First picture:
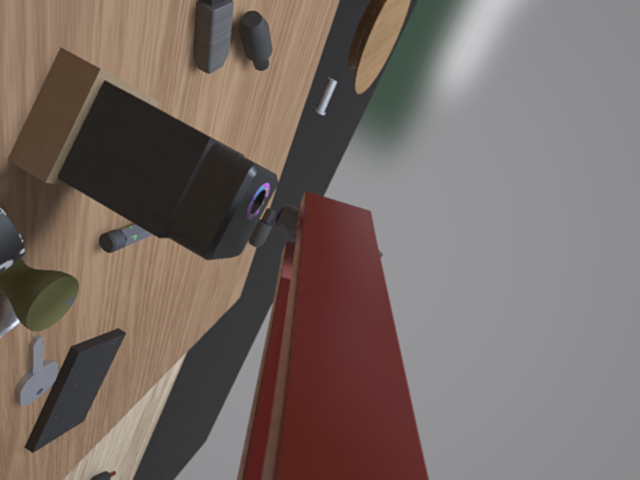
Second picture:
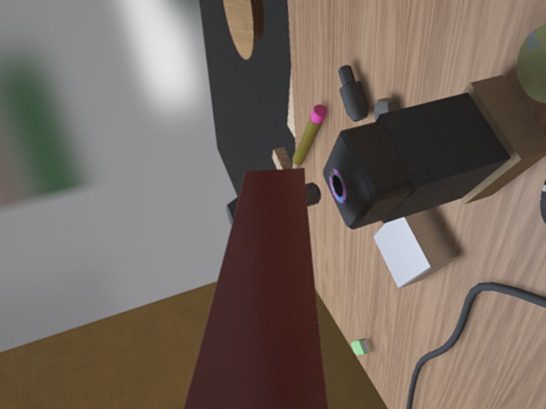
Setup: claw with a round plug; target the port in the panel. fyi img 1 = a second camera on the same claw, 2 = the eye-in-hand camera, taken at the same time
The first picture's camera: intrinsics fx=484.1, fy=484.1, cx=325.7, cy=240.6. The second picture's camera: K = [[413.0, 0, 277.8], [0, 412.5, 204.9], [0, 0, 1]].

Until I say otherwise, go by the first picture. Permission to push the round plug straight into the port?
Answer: Yes. It's lined up and straight, so slide it straight in.
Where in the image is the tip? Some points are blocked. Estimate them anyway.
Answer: [280, 214]
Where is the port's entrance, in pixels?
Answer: [258, 201]
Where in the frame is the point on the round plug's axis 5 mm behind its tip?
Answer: [292, 220]
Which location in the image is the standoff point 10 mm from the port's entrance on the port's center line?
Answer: [282, 215]
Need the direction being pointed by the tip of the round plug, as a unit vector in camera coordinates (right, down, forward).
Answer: [-0.86, -0.48, 0.14]
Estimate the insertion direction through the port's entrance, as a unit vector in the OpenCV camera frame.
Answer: [-0.87, -0.48, 0.14]
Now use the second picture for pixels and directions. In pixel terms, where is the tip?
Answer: [317, 192]
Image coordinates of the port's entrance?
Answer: [337, 186]
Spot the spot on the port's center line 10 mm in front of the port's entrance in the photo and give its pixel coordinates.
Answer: [316, 192]
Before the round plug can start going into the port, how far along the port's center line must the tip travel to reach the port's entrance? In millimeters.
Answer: 9.2 mm
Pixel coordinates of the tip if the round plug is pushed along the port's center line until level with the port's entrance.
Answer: [337, 186]
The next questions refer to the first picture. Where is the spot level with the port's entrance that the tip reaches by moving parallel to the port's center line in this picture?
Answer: [257, 201]
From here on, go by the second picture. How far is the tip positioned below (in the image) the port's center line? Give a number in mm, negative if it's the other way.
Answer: 0.1
